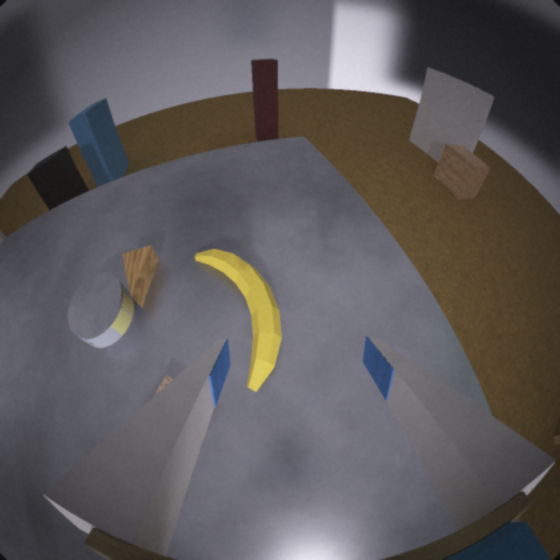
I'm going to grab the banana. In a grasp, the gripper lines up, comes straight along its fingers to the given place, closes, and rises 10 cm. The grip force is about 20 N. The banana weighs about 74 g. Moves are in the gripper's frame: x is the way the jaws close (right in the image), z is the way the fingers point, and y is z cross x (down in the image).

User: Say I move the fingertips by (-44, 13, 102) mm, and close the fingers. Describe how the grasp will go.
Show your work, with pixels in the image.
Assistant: Open fingertips: (208, 316) and (287, 316)
Their height above the table: 10 mm
Way in: clear.
The fingers overlap it by 28 mm from their tips.
Width at the pads: 28 mm
Once gripped, the pads press on it about 5° from head-on.
Weight: about 74 g
Center of mass: (247, 296)
The pads can hold that.
Answer: It's held firmly, and lifts cleanly.

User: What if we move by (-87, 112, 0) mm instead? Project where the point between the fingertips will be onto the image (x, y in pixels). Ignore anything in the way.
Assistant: (191, 459)

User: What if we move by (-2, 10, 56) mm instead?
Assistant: (290, 331)

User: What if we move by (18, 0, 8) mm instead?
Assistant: (326, 345)

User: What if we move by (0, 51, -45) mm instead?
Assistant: (300, 467)

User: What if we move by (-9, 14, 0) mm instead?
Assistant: (281, 372)

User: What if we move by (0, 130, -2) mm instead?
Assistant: (293, 478)

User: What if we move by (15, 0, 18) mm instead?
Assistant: (318, 339)

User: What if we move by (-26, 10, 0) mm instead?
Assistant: (254, 367)
